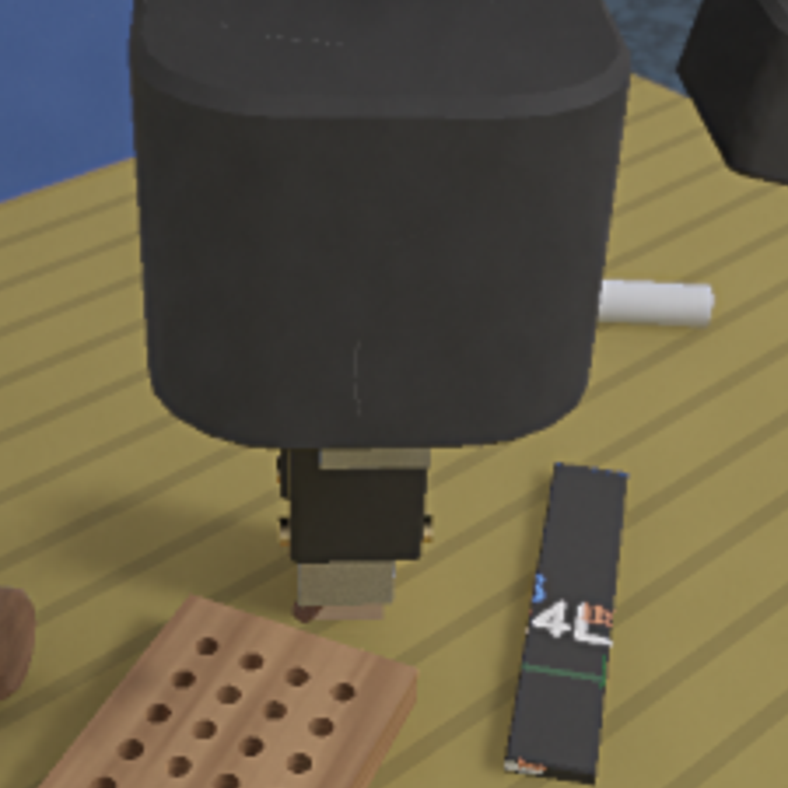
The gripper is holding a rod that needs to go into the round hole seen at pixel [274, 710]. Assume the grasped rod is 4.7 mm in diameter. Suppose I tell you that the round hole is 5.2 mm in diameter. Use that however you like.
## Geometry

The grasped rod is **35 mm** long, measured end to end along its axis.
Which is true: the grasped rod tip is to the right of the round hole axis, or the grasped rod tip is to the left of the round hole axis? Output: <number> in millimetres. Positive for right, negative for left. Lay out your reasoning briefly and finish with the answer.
Tip at [303, 612], round hole at [274, 710]
Gap along the axis ≈ 26.8 mm
Pushed straight in, it lands at [302, 710]
Its miss has a component of 28.1 px right
Scale that way ≈ 5.03 px/mm
Offset = 28.1 / 5.03 = 5.6 mm
So: 5.6
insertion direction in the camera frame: [-0.05, 0.80, 0.60]
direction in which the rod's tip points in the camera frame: [-0.31, 0.41, 0.86]
